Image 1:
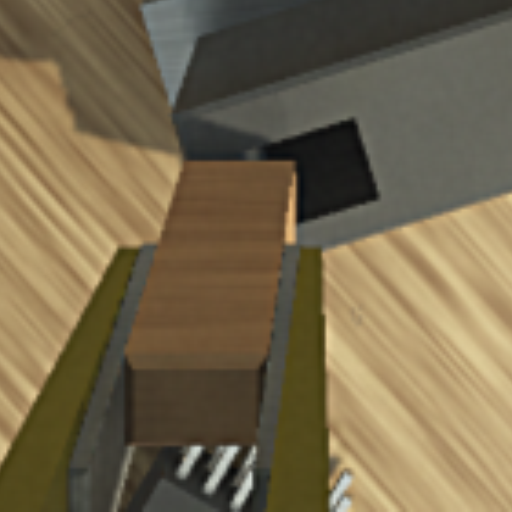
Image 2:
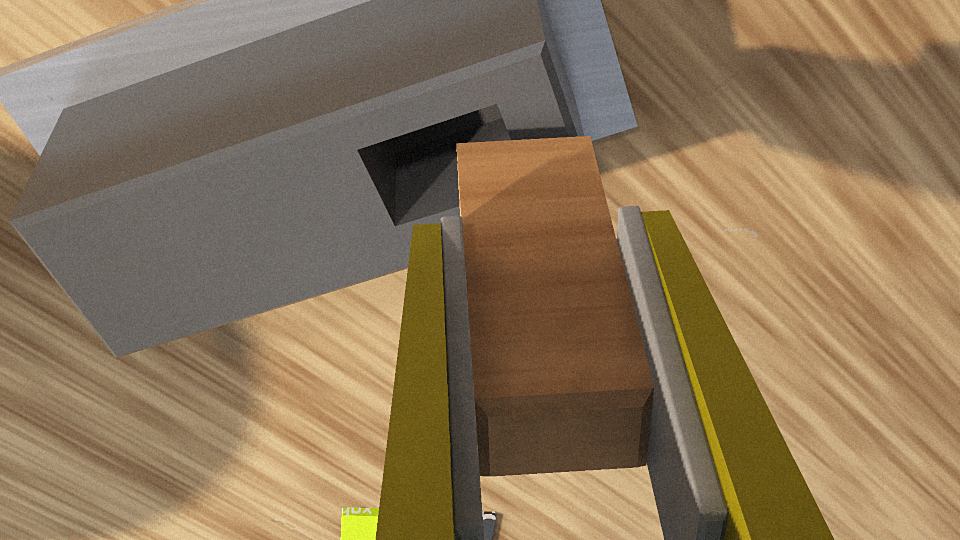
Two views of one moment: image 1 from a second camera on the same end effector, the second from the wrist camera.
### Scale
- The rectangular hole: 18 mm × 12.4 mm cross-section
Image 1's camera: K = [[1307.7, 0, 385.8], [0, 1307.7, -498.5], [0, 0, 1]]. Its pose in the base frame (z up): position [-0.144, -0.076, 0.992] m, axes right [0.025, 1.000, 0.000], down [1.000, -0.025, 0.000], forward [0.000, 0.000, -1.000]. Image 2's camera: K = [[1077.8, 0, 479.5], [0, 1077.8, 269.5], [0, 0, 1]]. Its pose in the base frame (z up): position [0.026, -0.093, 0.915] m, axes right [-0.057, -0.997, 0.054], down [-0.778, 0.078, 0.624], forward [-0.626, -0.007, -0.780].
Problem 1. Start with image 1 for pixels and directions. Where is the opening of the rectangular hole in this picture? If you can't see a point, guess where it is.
(308, 176)
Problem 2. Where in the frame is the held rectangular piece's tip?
(240, 192)
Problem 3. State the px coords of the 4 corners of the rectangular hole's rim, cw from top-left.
(236, 154), (355, 117), (380, 199), (261, 235)
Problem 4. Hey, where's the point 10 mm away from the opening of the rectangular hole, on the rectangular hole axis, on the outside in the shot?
(304, 214)
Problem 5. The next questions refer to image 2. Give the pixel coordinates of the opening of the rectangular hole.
(444, 167)
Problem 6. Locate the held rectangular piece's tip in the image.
(522, 170)
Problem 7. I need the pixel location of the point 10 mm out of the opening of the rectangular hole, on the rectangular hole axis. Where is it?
(446, 214)
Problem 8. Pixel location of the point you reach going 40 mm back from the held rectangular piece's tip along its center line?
(559, 408)
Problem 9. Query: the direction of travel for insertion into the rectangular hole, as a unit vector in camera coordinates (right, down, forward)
[-0.05, -0.62, 0.78]
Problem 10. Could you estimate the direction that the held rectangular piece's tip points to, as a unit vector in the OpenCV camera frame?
[-0.05, -0.62, 0.78]
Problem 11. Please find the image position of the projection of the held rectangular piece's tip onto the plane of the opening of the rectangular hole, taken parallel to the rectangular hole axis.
(520, 157)
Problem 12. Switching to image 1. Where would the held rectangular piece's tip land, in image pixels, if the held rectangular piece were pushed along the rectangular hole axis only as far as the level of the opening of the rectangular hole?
(242, 181)
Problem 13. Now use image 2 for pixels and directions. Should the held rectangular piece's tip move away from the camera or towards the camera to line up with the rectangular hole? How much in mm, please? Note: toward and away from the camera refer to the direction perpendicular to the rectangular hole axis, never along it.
0 mm
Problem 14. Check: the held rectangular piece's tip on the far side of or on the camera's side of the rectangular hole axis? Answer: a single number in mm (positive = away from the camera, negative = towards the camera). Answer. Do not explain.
0
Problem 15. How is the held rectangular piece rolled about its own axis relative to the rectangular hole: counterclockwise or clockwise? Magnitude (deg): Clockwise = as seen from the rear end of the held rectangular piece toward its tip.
Clockwise, 17 degrees
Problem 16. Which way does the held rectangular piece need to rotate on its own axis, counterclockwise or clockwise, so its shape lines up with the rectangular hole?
Counterclockwise
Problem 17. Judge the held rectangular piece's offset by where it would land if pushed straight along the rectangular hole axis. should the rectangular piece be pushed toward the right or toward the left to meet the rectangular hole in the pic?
toward the left
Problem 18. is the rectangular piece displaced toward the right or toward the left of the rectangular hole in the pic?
toward the right
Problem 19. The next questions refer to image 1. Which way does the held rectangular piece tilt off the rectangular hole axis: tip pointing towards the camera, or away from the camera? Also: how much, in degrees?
0 degrees
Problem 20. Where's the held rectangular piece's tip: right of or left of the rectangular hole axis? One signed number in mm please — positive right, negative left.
-9
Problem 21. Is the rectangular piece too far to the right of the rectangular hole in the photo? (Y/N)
N
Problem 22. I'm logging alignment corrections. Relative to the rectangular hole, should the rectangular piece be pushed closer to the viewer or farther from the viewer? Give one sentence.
It should be pushed closer to the viewer.
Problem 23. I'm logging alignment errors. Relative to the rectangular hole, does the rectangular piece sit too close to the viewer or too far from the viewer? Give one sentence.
It sits too far from the viewer.
